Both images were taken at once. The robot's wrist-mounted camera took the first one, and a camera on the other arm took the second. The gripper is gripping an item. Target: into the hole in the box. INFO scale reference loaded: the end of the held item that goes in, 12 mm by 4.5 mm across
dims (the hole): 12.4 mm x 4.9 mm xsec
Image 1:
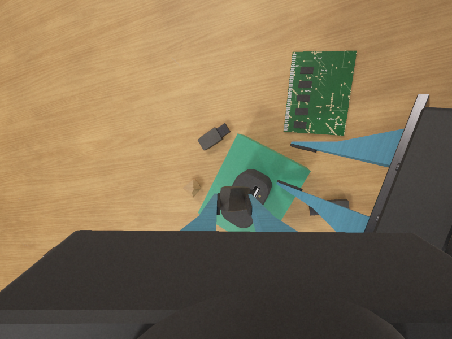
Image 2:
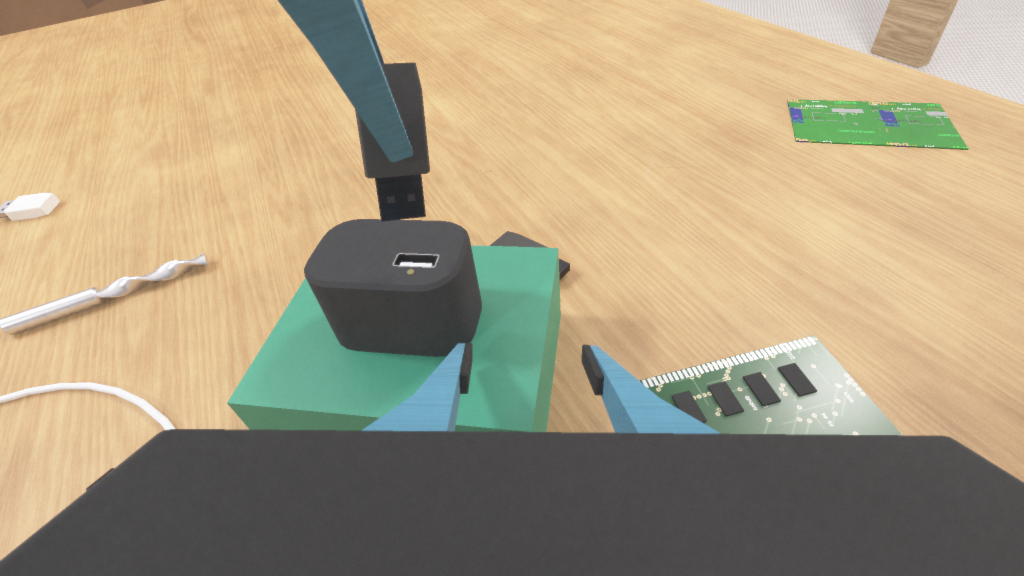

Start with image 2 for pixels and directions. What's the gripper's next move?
Swing the item's tail end 9.0° left and 18.6° towards the camera, pivoting on its tip. Turn it 25.0° clockwise, as seen from its tail end. Then guide it straight in.
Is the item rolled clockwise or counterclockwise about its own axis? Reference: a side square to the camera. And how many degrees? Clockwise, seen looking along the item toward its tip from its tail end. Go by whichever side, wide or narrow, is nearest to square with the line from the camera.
Counterclockwise, 1.8°
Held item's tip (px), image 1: (251, 197)
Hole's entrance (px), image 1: (254, 193)
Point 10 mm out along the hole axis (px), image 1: (252, 195)
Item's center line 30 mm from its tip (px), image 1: (231, 198)
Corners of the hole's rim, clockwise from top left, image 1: (255, 185), (260, 188), (253, 200), (248, 197)
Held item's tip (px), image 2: (403, 217)
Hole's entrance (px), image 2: (416, 260)
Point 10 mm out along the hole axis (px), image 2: (408, 233)
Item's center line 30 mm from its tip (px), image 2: (388, 101)
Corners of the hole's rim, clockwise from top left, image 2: (398, 254), (438, 255), (434, 266), (393, 265)
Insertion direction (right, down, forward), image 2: [0.09, 0.71, 0.70]
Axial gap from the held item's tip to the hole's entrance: 15.8 mm
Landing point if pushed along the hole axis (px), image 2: (416, 260)
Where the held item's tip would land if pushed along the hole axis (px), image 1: (254, 193)
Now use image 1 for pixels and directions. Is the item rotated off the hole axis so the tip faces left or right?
Right
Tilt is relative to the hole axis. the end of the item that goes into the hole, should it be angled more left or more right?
left
